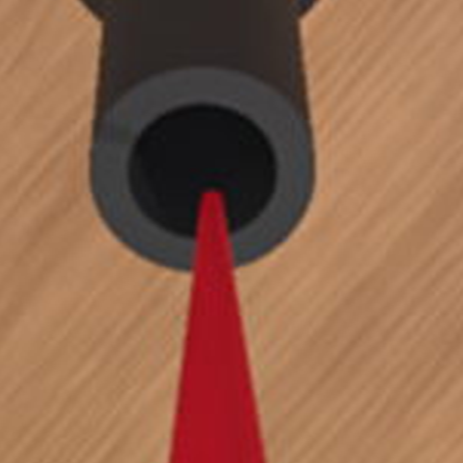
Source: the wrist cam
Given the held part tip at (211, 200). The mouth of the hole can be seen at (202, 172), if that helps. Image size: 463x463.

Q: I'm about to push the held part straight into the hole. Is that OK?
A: Yes. It's lined up and straight, so guide it straight in.
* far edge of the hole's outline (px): (203, 239)
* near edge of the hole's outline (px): (201, 103)
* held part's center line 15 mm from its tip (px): (213, 303)
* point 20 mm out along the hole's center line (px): (203, 304)
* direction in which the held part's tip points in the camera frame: [-0.01, -0.29, 0.96]
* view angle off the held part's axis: 28 degrees
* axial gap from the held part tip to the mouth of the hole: 6 mm
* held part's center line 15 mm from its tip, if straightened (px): (213, 303)
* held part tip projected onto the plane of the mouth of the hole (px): (211, 161)
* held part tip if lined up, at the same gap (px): (202, 211)
